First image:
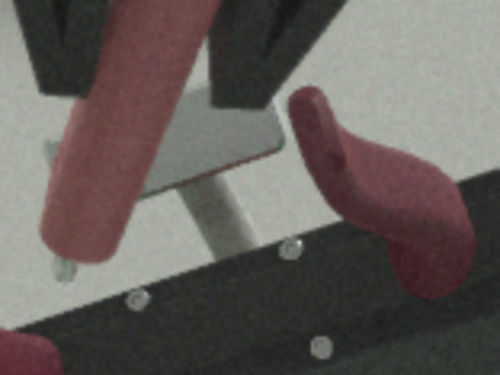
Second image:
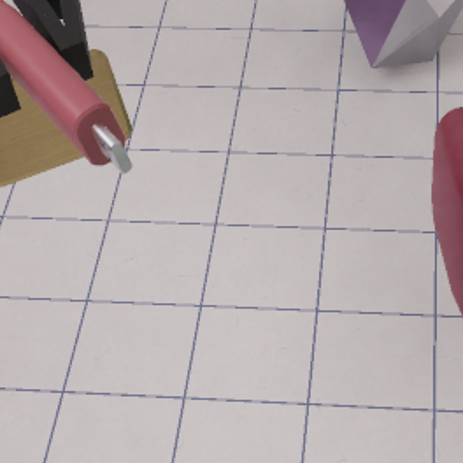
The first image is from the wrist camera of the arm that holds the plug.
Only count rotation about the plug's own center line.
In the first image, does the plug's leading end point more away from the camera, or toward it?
Away
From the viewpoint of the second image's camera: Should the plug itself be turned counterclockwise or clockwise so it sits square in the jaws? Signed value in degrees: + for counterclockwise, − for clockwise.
-8
